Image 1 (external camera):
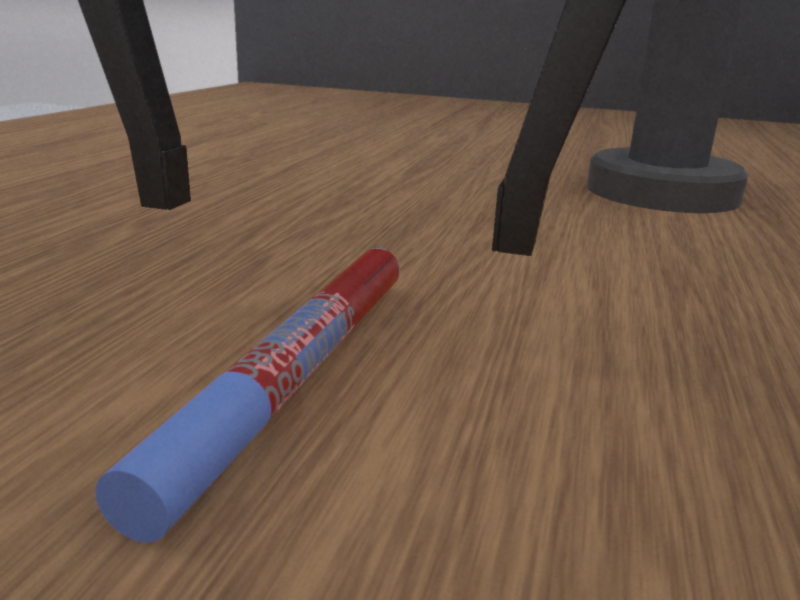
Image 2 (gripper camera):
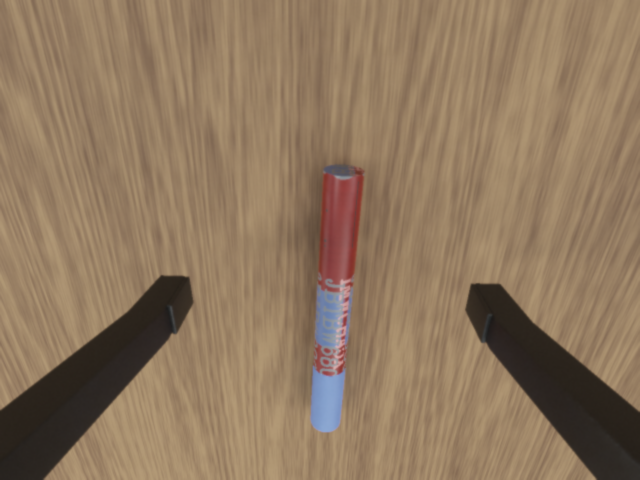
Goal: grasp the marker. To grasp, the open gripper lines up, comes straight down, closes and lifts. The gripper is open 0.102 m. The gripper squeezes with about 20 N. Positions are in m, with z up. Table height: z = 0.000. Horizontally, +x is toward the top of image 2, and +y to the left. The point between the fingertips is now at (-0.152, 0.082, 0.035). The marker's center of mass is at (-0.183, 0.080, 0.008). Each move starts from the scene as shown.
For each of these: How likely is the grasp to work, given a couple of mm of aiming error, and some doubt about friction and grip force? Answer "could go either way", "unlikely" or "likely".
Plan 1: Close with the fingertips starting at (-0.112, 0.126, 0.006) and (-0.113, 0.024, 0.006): likely
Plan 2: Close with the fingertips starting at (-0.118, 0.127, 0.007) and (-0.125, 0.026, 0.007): likely
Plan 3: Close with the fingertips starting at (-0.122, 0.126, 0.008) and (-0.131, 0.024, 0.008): likely
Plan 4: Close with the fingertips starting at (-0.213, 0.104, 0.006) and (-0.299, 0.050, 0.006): unlikely
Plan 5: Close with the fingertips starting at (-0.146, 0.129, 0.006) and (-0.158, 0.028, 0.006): likely
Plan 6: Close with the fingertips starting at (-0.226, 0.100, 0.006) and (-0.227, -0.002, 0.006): likely
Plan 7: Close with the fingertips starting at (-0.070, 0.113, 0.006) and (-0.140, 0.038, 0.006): unlikely
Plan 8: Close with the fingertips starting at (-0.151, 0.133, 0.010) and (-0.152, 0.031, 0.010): could go either way
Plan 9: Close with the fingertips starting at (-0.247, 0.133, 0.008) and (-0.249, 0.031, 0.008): likely
